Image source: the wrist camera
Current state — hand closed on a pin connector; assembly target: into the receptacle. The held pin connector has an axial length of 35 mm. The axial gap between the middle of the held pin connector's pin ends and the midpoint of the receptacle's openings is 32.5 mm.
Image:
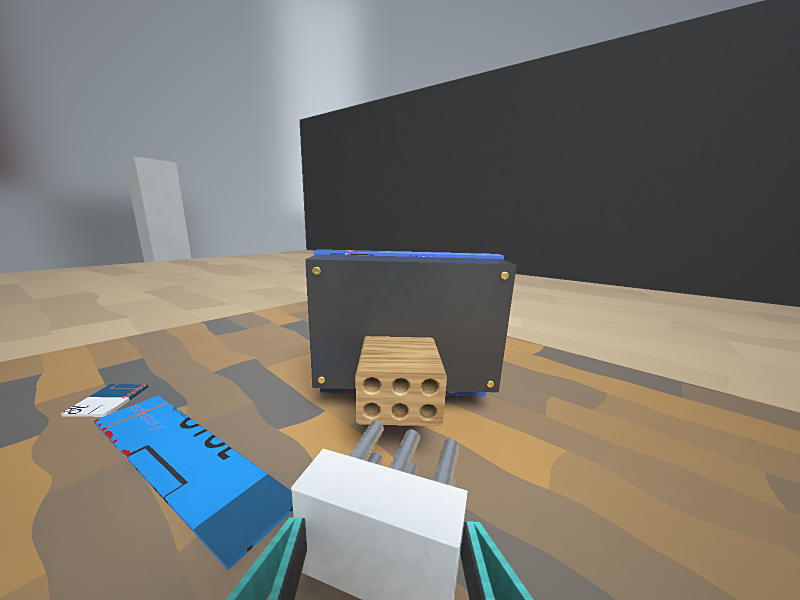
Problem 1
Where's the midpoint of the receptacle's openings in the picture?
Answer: (400, 399)
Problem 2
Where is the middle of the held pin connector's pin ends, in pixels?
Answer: (411, 452)
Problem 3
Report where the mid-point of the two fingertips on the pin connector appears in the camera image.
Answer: (384, 535)
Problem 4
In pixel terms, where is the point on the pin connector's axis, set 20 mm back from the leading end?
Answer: (390, 503)
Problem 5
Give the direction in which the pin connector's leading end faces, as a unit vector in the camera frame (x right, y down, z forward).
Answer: [0.33, -0.25, 0.91]
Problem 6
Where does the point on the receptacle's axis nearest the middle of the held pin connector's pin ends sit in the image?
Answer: (402, 456)
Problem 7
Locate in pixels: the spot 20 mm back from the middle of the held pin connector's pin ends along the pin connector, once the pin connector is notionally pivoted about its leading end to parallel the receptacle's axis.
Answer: (416, 508)
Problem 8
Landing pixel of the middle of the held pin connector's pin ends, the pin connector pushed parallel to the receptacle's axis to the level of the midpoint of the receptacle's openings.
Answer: (407, 396)
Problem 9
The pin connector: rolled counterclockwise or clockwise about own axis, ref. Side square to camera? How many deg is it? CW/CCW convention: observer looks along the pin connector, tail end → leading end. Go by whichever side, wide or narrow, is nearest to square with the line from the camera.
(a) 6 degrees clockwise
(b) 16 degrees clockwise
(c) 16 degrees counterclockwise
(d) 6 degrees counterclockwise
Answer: c
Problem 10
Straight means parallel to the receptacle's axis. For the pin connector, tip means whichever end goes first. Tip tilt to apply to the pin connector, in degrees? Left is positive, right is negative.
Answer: +19°
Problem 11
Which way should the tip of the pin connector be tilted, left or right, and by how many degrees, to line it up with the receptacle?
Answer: Left, 19 degrees
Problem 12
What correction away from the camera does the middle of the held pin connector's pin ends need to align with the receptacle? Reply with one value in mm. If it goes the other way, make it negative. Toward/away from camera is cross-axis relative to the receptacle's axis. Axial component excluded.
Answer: 1
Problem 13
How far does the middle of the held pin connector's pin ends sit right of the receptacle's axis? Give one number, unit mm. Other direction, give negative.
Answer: 3
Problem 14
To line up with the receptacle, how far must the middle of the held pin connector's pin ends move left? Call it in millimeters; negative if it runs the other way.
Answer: 3
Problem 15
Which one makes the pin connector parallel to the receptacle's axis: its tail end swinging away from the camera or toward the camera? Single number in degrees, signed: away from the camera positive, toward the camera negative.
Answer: 3
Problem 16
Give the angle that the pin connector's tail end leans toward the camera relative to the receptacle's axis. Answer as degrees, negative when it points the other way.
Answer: 3
